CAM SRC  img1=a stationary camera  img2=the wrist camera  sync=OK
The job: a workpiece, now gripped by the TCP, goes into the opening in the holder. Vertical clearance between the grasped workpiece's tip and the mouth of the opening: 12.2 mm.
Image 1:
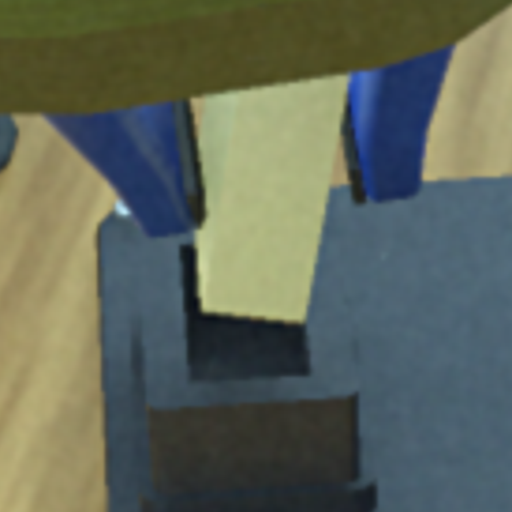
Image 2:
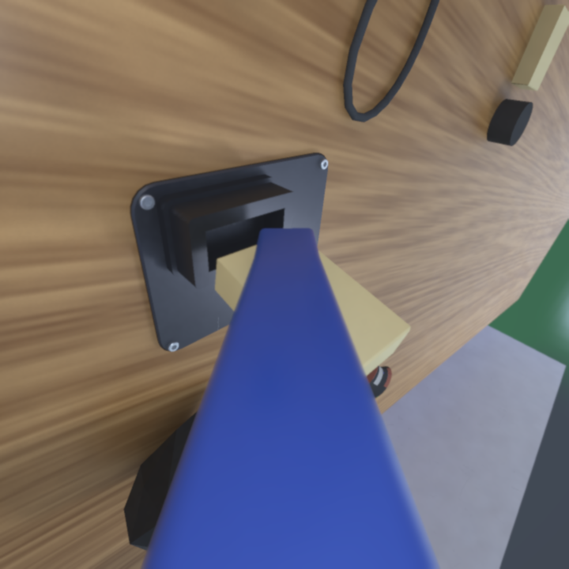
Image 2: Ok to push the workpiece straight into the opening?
No. Tilt the workpiece's tail end 9° up in the image and 8° towards the camera, pivoting on its tip. Move the workpiece 4.6 mm up in the image and 4.2 mm away from the camera. Then guide it straight in.
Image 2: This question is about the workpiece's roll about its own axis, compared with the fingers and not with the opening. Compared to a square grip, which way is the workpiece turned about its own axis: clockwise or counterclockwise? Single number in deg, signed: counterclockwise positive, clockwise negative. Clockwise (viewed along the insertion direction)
0
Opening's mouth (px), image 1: (244, 308)
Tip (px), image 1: (246, 253)
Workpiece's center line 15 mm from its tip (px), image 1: (263, 156)
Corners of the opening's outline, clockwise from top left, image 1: (179, 244), (296, 237), (312, 375), (189, 383)
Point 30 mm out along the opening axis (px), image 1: (232, 114)
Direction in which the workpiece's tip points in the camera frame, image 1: [-0.20, 0.80, 0.57]
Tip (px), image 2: (255, 258)
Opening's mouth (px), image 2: (248, 238)
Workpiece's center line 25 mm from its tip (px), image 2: (302, 303)
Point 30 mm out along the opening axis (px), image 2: (303, 272)
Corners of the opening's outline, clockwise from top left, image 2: (205, 231), (284, 207), (282, 244), (208, 272)
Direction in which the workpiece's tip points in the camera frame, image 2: [-0.65, -0.62, 0.45]
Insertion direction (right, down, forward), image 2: [-0.68, -0.46, 0.58]
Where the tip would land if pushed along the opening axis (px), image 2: (235, 244)
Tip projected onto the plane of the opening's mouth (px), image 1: (250, 331)
